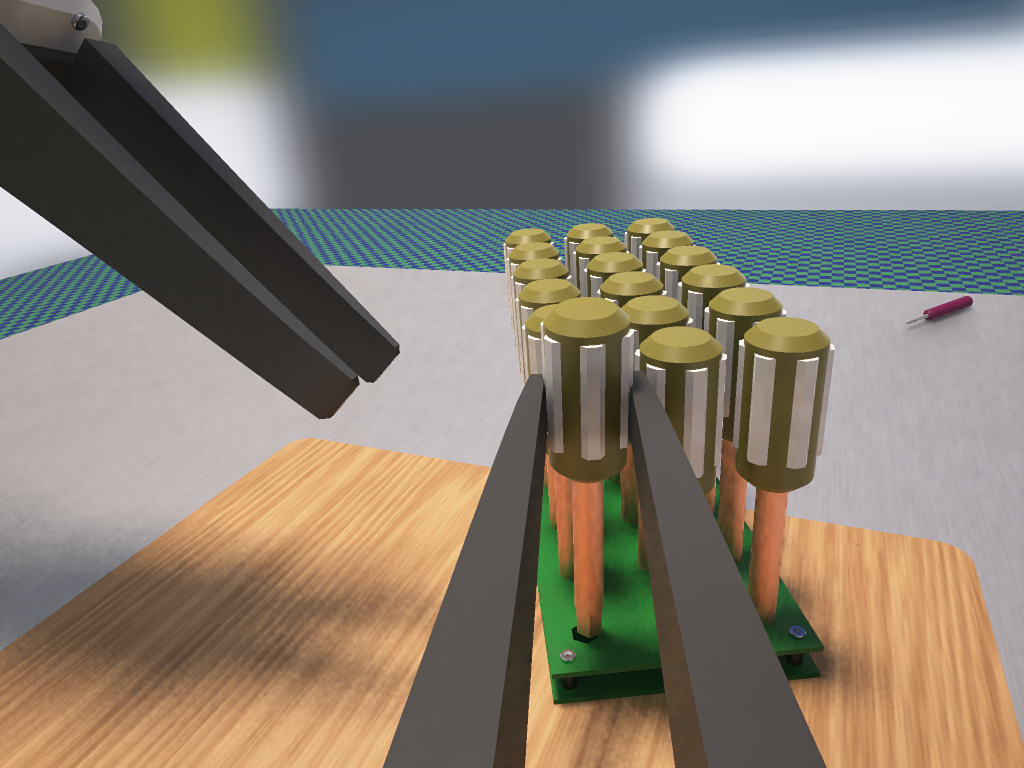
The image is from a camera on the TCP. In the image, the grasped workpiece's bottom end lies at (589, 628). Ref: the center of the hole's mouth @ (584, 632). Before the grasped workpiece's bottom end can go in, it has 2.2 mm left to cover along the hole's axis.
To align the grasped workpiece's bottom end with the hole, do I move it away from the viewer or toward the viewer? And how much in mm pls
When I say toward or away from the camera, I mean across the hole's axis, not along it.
away, 0.3 mm
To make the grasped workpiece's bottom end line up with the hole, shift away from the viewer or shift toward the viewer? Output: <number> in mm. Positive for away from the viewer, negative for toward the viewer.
0.3
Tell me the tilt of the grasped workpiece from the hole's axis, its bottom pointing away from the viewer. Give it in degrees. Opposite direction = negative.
4
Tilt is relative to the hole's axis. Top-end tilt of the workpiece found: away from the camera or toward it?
The top end is tilted 4° toward the camera.
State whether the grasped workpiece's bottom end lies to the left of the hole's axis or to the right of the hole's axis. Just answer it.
right
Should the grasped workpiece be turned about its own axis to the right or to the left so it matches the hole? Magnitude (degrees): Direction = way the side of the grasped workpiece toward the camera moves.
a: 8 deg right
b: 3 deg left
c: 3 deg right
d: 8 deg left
a
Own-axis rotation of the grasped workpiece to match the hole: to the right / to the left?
right
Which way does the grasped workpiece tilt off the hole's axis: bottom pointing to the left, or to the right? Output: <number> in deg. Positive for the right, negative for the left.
-1
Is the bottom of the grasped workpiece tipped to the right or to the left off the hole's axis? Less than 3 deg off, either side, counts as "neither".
neither
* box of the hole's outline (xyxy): [571, 622, 598, 643]
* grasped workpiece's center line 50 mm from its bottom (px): (587, 497)
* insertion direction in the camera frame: [0.08, 0.91, 0.40]
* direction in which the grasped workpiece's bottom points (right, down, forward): [0.06, 0.89, 0.46]
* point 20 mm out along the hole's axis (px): (582, 581)
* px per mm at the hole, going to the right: 3.2
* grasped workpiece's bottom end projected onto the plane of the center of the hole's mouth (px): (589, 633)
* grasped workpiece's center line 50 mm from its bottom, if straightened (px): (584, 491)
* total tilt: 4 deg
